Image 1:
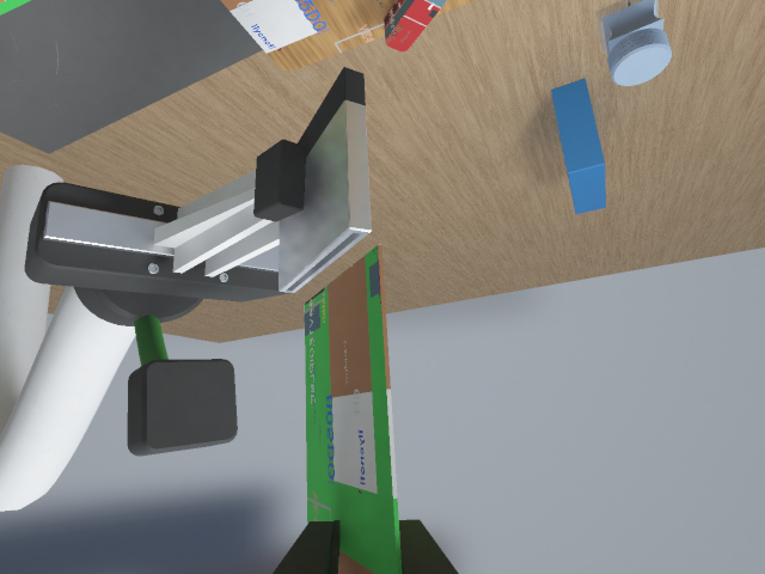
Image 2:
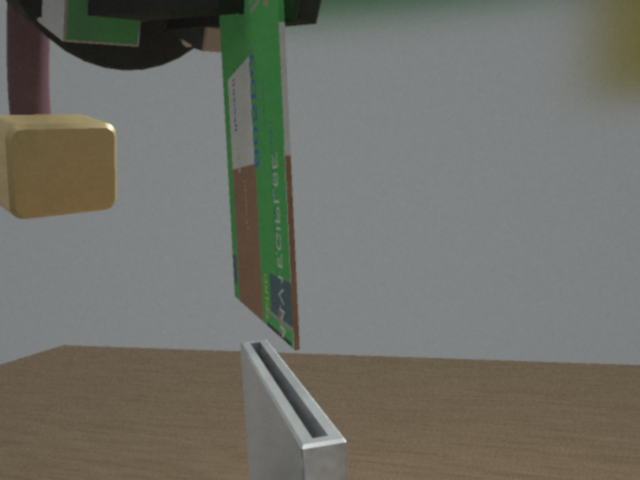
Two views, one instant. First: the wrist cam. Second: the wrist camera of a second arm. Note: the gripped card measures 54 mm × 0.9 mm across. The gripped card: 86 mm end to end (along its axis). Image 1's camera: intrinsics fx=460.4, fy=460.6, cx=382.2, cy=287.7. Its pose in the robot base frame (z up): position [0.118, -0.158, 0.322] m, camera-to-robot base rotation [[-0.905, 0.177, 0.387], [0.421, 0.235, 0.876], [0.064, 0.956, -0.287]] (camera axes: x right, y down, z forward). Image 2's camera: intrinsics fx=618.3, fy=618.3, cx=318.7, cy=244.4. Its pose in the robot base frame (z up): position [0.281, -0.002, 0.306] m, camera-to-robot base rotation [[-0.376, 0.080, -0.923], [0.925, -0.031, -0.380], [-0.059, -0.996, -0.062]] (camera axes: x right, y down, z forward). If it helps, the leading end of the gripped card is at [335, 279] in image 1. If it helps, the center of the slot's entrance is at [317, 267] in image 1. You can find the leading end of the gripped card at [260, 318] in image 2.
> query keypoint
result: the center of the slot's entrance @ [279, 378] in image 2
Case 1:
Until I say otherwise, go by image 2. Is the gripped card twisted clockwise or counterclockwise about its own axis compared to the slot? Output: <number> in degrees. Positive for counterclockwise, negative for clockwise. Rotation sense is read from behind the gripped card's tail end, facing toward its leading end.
3

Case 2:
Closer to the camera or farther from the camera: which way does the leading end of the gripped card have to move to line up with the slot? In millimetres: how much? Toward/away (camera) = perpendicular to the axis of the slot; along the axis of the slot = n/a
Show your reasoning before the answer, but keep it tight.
Image 2: leading end at [260, 318], slot at [279, 378]
Image 1: leading end at [335, 279], slot at [317, 267]
Let g be the gap along the axis, d the offset away from image 2's camera, and s the offset to the right in image 2
s ≈ -2.8 mm
In image 2 it looks 11.7 mm out along the axis: 0.96 g + 0.29 d = 11.7
In image 1 it looks 3.2 mm out along the axis: 0.95 g - 0.27 d + 0.16 s = 3.2
Solving: g = 7.9 mm, d = 14.2 mm
=> closer, 14.2 mm

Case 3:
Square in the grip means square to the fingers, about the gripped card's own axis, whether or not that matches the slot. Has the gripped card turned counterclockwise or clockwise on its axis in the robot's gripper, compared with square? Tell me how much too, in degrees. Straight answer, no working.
clockwise, 24°

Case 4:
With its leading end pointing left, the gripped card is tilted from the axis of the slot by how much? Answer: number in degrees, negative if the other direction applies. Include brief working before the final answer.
Leading end at [260, 318]
50 mm back along its center line: [246, 56]
If it were straight, that would be at [243, 56]
The difference has a component of 2.9 px right
At about 5.34 px/mm, that's 2.9 / 5.34 = 0.5 mm
Its tail end leans asin(0.5 / 50) = 1° that way, so its leading end points left
=> 1

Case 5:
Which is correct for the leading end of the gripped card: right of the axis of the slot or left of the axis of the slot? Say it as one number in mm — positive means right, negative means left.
-2.8

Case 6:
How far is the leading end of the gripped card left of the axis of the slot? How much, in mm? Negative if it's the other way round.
2.8
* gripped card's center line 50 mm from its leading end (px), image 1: [342, 486]
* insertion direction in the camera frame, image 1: [-0.05, -0.96, 0.27]
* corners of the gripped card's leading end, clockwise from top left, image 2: [235, 298], [239, 297], [297, 348], [291, 348]
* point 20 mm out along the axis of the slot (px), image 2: [272, 264]
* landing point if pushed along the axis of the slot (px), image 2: [263, 357]
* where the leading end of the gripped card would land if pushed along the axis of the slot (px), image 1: [334, 250]

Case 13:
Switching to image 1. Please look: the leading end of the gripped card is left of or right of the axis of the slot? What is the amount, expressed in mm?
right, 5.0 mm

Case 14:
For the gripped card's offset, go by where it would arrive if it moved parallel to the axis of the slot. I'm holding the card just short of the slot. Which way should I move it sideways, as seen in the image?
Left.

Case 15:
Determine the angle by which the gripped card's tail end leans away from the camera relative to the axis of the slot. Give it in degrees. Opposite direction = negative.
0

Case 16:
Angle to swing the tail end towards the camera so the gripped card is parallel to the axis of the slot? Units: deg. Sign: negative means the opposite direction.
0
